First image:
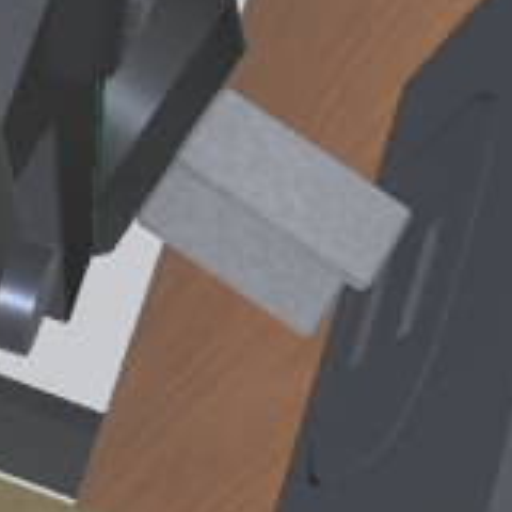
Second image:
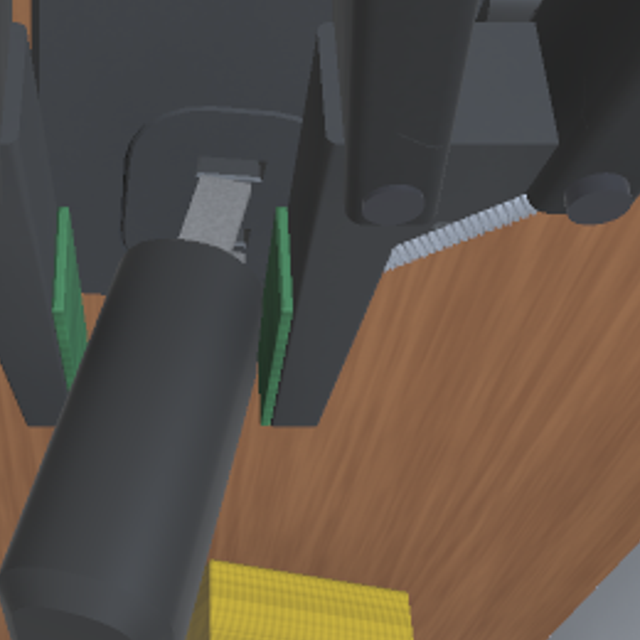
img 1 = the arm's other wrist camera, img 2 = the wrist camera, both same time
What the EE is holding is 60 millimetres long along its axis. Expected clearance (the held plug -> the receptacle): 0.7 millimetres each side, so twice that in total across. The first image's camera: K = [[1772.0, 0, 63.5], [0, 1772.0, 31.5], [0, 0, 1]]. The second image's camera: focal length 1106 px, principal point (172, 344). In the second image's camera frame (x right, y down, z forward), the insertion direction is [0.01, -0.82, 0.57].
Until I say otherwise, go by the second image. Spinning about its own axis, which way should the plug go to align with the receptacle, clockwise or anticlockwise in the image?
It should go clockwise.

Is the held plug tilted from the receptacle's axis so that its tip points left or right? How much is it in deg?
right, 14°

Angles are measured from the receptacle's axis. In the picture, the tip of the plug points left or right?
right

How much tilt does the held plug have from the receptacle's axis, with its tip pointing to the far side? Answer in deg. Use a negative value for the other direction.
3

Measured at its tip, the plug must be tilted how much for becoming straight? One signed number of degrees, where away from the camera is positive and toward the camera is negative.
-3°

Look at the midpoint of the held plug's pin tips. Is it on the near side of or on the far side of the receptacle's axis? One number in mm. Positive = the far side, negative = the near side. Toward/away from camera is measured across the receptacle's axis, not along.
-0.4

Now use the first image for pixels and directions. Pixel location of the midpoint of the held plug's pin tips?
(360, 279)

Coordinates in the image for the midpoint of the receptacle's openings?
(394, 294)

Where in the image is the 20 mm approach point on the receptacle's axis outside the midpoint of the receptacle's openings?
(125, 194)

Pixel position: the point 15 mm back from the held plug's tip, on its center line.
(180, 158)

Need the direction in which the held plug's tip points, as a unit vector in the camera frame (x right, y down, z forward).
[0.83, 0.55, -0.10]

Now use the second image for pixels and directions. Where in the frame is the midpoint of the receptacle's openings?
(223, 203)

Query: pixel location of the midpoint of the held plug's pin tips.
(224, 217)

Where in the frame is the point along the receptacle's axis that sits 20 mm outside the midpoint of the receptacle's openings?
(226, 329)

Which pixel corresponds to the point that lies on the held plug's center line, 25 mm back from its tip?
(174, 371)

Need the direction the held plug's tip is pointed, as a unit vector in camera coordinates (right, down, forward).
[0.26, -0.77, 0.58]

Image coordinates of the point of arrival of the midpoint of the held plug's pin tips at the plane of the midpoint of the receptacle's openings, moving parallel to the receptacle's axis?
(224, 201)

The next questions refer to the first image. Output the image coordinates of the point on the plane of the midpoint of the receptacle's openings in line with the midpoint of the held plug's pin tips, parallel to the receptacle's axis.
(396, 293)

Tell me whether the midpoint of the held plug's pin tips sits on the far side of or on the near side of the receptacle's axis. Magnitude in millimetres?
near side, 0.3 mm
